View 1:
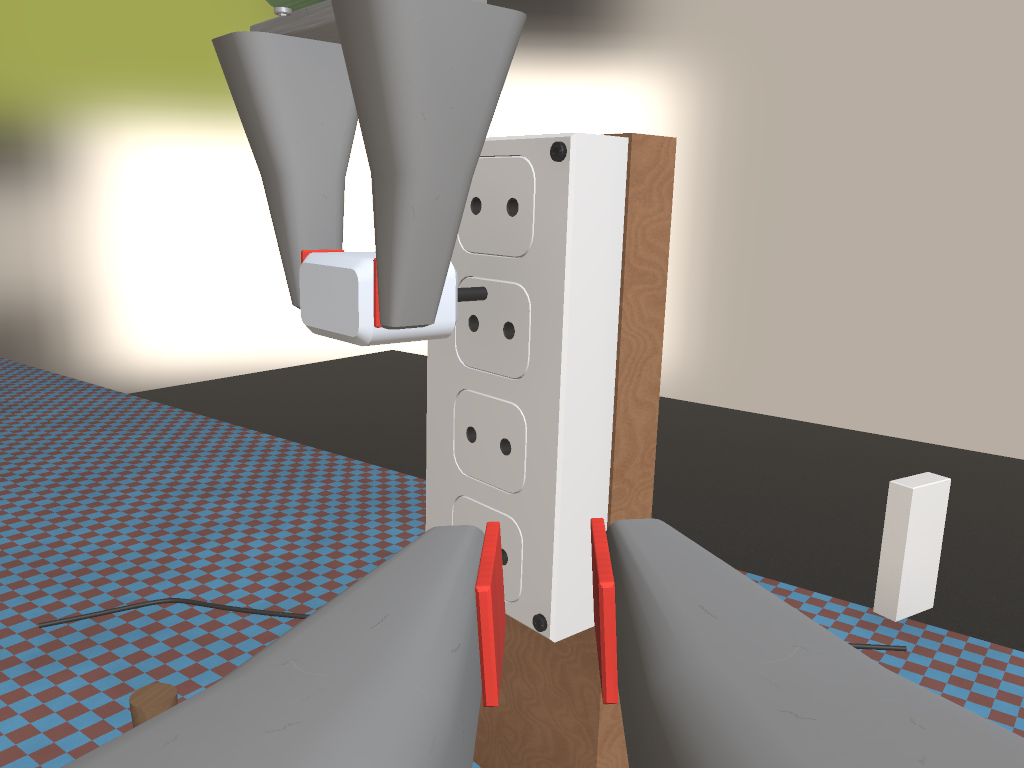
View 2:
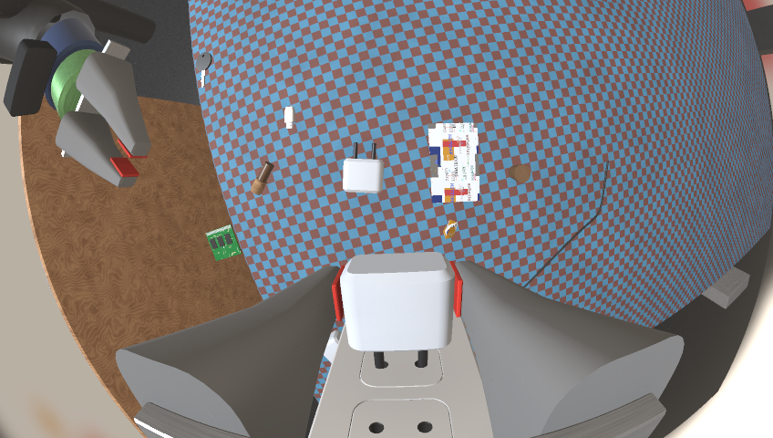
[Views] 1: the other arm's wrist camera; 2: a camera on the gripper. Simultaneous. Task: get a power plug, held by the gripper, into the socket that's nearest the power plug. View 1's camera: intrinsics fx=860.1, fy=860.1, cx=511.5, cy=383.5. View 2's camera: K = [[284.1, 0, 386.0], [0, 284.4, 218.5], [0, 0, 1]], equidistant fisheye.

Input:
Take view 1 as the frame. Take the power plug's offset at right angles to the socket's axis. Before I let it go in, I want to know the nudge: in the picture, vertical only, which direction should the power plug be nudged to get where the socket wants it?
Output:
Down
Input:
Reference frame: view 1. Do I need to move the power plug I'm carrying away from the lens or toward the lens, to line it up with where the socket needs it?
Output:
I need to move it away from the lens.
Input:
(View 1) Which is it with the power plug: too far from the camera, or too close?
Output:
Too close to the camera, 2 mm.
